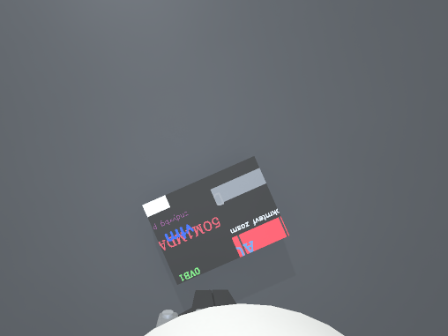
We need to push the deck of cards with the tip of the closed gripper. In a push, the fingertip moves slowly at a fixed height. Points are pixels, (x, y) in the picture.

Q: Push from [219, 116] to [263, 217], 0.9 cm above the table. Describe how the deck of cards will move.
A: It slides, and turns clockwise by about 50° (seen from above).

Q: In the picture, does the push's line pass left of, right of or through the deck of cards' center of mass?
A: Right of it

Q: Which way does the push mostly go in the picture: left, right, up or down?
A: down
